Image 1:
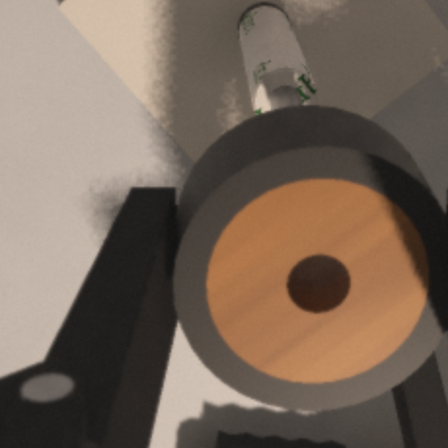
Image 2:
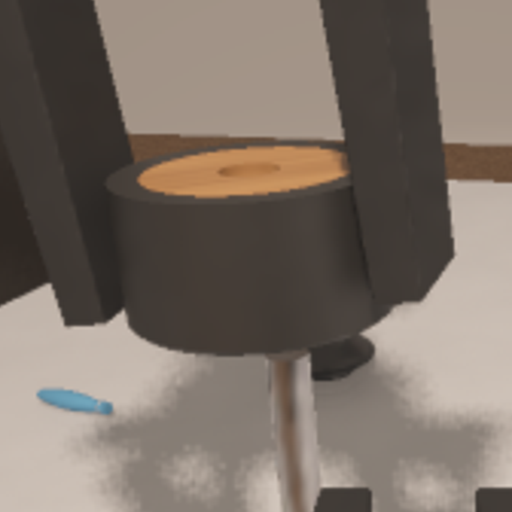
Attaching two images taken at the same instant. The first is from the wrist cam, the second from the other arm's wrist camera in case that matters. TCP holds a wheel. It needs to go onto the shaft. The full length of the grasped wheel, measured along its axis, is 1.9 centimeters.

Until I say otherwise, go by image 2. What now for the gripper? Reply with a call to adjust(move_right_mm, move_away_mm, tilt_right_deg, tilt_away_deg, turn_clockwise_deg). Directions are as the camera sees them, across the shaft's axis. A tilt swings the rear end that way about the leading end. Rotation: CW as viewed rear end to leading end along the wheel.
adjust(2.5, 0.1, 0, 0, 0)
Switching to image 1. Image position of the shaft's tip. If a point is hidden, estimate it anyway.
[315, 204]
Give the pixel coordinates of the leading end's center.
[304, 227]
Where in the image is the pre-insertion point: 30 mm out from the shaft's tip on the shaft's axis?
[341, 290]
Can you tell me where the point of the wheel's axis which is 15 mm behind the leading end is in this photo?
[315, 270]
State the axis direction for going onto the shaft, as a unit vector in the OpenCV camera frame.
[-0.10, -0.33, 0.94]
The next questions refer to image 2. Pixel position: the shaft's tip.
[286, 353]
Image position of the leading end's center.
[263, 311]
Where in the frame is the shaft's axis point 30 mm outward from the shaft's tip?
[264, 134]
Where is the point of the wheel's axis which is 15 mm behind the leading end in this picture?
[252, 202]
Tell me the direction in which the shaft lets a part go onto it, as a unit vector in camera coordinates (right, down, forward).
[0.05, 0.90, 0.43]
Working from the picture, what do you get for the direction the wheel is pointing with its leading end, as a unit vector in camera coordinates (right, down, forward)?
[0.05, 0.90, 0.43]
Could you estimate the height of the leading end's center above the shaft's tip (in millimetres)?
6.4 mm
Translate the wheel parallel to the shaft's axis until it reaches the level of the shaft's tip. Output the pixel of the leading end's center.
[268, 355]
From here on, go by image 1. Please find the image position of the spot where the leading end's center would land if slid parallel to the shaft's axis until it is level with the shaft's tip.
[300, 211]
